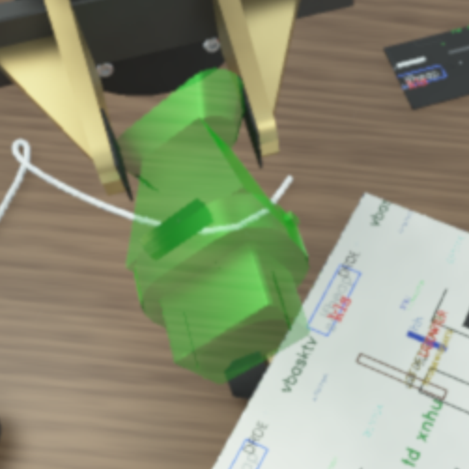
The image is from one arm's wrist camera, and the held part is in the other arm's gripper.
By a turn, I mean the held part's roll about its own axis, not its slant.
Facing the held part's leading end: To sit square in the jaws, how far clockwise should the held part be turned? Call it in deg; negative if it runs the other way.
27.3

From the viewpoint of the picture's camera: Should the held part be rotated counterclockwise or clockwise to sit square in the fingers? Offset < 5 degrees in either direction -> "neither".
clockwise

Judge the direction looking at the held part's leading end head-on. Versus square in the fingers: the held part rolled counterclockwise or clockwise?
counterclockwise

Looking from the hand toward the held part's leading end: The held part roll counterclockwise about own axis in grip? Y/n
no
